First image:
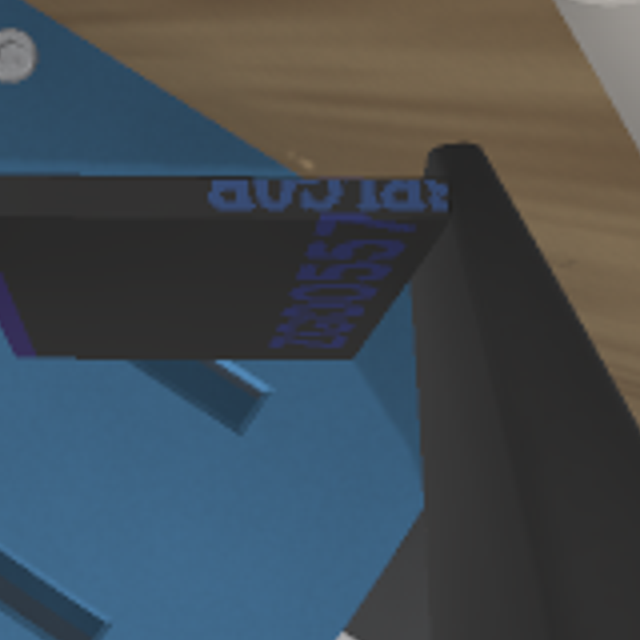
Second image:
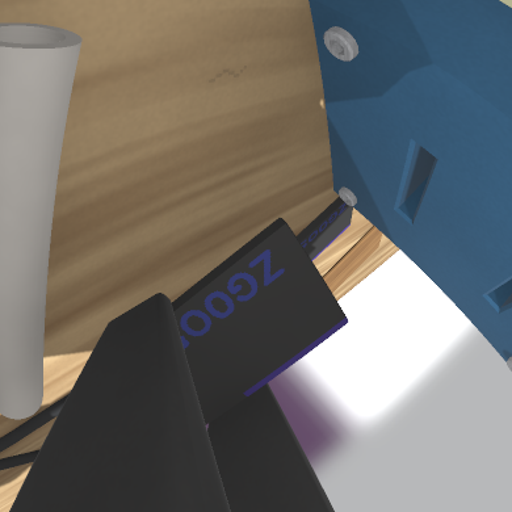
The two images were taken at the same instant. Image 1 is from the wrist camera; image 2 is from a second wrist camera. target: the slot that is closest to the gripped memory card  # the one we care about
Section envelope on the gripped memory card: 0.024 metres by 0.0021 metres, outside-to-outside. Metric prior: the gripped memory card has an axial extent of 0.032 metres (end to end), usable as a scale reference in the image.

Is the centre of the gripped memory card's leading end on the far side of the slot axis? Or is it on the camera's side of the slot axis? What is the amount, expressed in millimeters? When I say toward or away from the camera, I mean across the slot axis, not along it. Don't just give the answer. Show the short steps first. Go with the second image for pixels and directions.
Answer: Leading end at [319, 274], slot at [412, 188]
Gap along the axis ≈ 24.5 mm
Pushed straight in, it lands at [419, 172]
Its miss has a component of 16.7 px towards the camera
Scale that way ≈ 2.54 px/mm
Offset = 16.7 / 2.54 = 6.6 mm
Answer: 6.6 mm to the camera's side
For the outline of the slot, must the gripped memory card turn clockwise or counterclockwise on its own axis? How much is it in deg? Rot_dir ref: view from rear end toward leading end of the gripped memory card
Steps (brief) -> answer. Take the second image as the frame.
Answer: Across its leading end, its midline runs from [283, 219] to [346, 318]
Matched to the slot, that would run from [313, 251] to [324, 290]
So it's rolled about 34° counterclockwise
Answer: 34° clockwise
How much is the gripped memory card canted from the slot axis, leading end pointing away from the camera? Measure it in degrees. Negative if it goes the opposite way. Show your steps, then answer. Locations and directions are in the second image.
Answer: Leading end at [319, 274]
20 mm back along its center line: [217, 352]
If it were straight, that would be at [225, 364]
The difference has a component of 1.1 px away from the camera
At about 1.12 px/mm, that's 1.1 / 1.12 = 1.0 mm
Its rear end leans asin(1.0 / 20) = 3° that way, so its leading end points towards the camera
Answer: -3
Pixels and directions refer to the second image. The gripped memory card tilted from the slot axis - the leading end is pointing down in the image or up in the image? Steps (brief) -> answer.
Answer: Leading end at [319, 274]
20 mm back along its center line: [217, 352]
If it were straight, that would be at [225, 364]
The difference has a component of 14.6 px up in the image
At about 6.4 px/mm, that's 14.6 / 6.4 = 2.3 mm
Its rear end leans asin(2.3 / 20) = 7° that way, so its leading end points down in the image
Answer: Down
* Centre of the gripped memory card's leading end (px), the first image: [184, 346]
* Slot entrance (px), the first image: [133, 331]
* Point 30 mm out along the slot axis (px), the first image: [104, 278]
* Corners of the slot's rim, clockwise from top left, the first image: [31, 237], [263, 391], [239, 426], [7, 270]
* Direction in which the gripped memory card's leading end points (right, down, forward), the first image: [-0.03, 0.43, 0.90]
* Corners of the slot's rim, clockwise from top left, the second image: [413, 143], [433, 158], [410, 222], [396, 210]
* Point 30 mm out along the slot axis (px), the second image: [296, 305]
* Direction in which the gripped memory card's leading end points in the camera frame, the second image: [0.77, -0.60, -0.20]
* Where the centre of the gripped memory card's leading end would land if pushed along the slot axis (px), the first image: [191, 375]
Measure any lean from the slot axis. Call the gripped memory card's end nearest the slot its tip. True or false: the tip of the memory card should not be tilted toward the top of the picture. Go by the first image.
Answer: False
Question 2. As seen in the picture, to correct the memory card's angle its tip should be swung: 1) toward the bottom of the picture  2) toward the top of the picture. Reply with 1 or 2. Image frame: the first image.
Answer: 2
